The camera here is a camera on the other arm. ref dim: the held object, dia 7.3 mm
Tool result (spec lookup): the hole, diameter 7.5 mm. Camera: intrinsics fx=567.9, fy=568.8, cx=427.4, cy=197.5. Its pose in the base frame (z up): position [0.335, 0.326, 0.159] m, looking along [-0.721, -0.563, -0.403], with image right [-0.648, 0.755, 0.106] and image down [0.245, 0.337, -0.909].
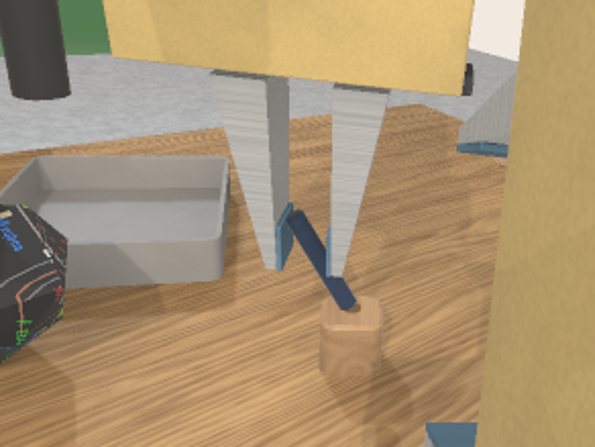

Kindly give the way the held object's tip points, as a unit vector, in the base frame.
[-0.33, 0.38, -0.86]

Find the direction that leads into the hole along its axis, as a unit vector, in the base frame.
[0.00, 0.00, -1.00]

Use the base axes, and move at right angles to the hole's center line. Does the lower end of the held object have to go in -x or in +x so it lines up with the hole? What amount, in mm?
-x, 6.2 mm

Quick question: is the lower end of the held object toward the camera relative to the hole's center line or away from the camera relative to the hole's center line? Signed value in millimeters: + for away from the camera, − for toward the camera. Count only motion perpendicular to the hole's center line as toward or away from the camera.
-7.7

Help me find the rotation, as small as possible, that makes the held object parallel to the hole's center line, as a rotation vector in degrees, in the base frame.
[-23, -20, 0]

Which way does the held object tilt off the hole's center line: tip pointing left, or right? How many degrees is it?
Right, 30.4°
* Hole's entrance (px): (351, 307)
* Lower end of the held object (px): (349, 305)
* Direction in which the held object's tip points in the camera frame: [0.41, 0.83, 0.37]
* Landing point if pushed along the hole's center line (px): (348, 319)
